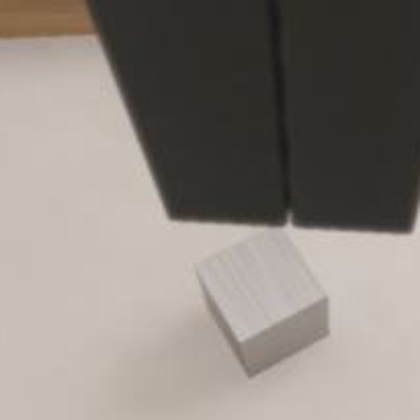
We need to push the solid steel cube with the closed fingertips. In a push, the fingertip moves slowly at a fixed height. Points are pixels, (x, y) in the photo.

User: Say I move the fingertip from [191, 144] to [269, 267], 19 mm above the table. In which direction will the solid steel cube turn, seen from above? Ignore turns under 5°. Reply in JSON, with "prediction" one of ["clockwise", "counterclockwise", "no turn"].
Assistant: {"prediction": "clockwise"}
